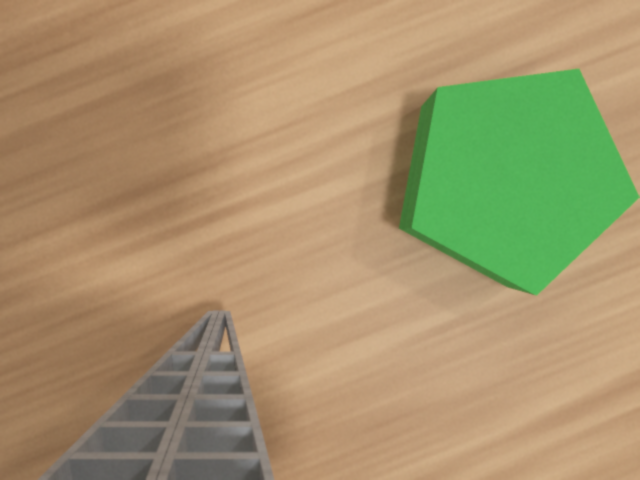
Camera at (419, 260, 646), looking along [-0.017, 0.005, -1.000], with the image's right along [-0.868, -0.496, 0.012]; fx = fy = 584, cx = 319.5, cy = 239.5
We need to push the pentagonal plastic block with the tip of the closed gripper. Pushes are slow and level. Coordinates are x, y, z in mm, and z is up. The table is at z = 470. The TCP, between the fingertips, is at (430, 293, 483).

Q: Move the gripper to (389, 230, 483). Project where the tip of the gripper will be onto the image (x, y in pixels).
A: (457, 193)

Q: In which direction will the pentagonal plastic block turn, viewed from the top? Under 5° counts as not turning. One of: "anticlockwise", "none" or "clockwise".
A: none

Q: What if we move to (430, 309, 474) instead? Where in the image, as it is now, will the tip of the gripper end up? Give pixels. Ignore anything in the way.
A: (197, 360)

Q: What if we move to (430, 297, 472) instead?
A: (219, 323)
